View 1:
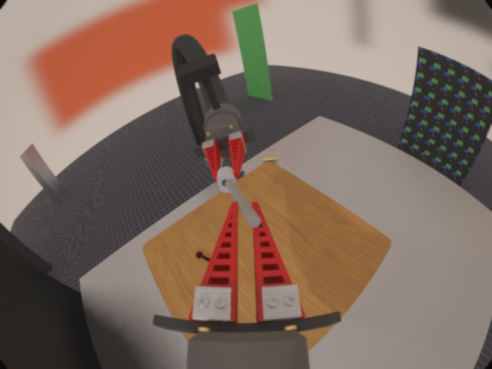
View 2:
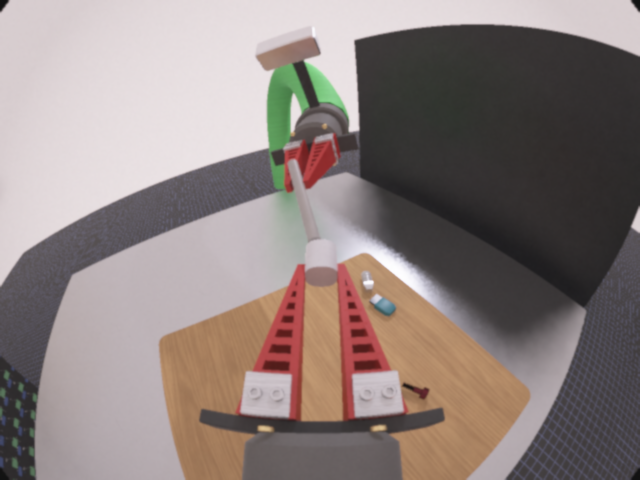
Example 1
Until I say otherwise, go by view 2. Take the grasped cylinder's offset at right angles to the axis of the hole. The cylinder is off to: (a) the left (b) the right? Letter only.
a
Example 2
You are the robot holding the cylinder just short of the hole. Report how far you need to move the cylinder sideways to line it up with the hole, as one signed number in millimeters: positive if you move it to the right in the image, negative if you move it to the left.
+4.6 mm
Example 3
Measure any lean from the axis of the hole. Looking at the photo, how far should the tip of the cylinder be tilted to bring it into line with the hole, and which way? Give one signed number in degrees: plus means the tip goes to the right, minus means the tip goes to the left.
-14°
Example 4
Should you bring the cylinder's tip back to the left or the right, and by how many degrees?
The left, 14°
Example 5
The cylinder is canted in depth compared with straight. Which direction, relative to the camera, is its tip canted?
Away from the camera
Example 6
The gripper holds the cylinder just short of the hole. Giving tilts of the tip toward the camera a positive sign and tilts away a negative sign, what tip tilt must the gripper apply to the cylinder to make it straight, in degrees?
+6°
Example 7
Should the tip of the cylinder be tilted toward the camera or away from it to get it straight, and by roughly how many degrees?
Toward the camera, 6°
